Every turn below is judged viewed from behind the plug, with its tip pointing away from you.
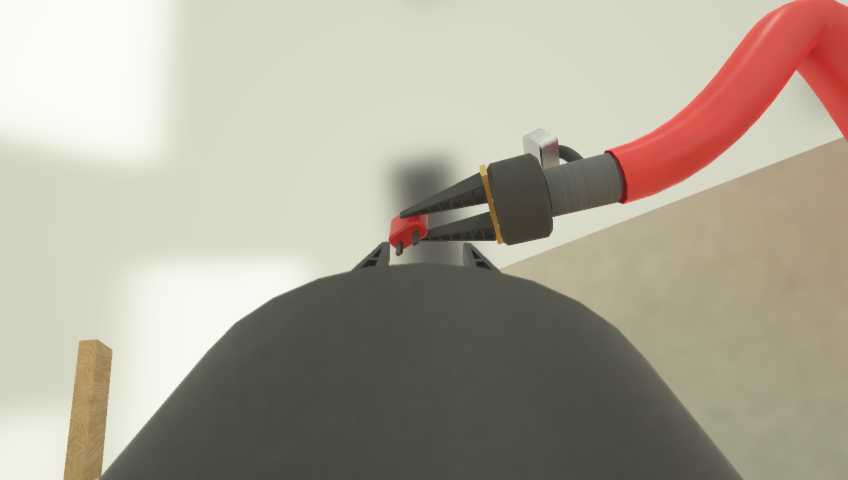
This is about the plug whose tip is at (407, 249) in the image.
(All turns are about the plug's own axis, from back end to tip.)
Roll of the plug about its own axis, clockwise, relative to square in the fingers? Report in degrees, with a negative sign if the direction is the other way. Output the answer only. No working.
24
